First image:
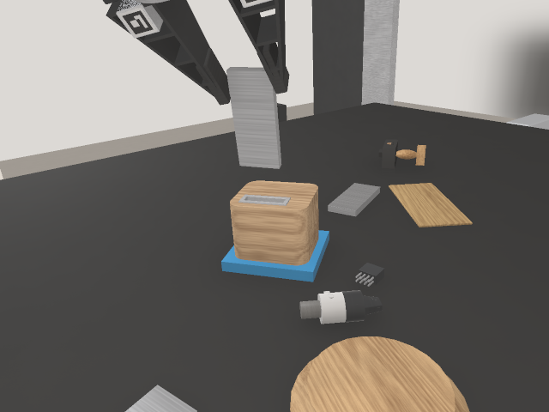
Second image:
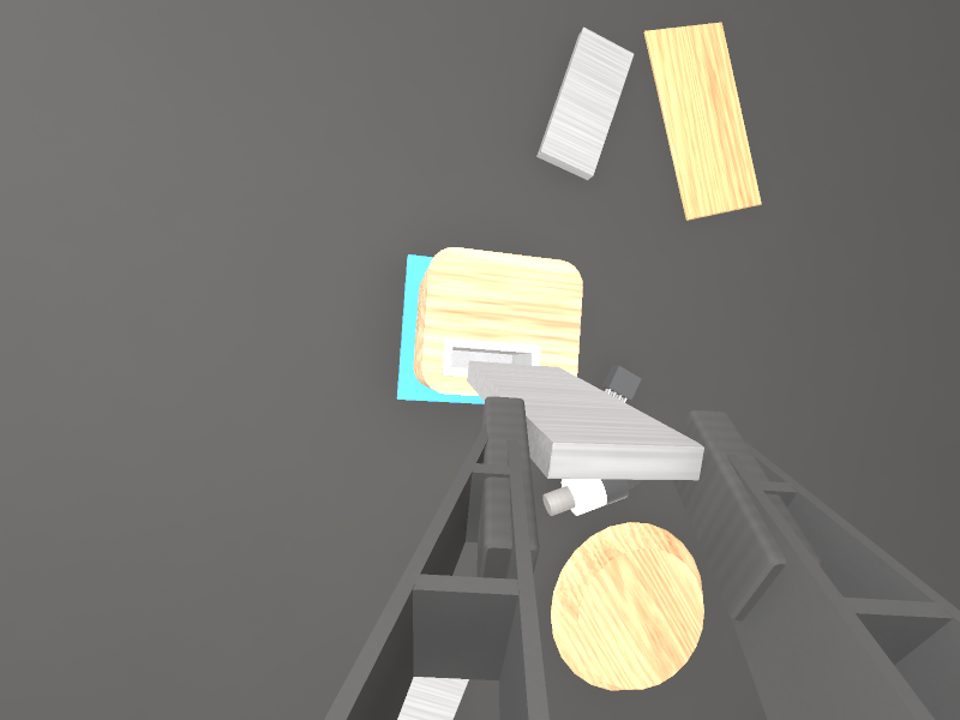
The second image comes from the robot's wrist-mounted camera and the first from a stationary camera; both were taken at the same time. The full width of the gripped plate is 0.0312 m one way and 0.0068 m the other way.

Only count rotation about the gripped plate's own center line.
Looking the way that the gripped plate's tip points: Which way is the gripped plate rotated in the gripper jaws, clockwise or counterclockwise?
Clockwise

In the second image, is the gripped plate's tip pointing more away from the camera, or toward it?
Away

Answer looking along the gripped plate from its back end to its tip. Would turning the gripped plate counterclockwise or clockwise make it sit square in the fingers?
Counterclockwise

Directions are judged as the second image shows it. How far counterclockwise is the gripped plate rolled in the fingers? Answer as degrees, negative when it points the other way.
-2
